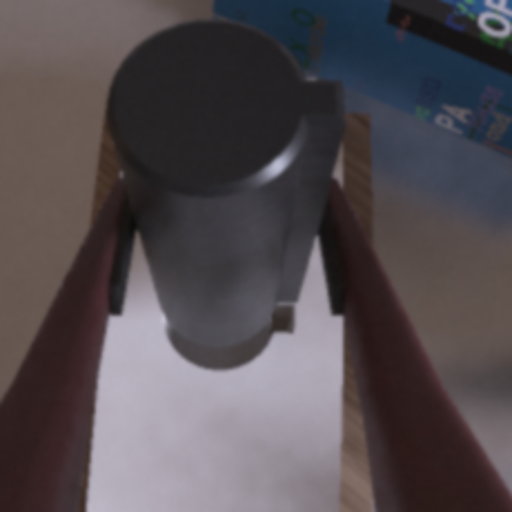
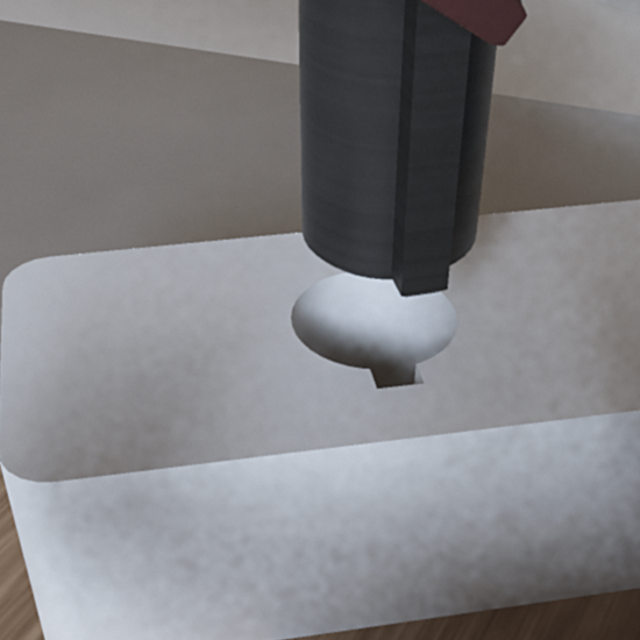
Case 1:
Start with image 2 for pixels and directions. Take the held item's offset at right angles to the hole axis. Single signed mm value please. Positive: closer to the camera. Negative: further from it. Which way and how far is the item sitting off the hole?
-1
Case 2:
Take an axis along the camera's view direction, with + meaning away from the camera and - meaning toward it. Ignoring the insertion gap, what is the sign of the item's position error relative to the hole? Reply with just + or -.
+
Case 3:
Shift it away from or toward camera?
Toward
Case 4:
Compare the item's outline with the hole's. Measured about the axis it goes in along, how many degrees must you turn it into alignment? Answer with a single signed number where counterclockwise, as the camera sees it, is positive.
-3 degrees
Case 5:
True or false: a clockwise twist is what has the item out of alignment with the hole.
False
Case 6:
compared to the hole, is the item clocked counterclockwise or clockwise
counterclockwise
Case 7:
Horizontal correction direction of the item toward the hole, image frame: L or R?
L
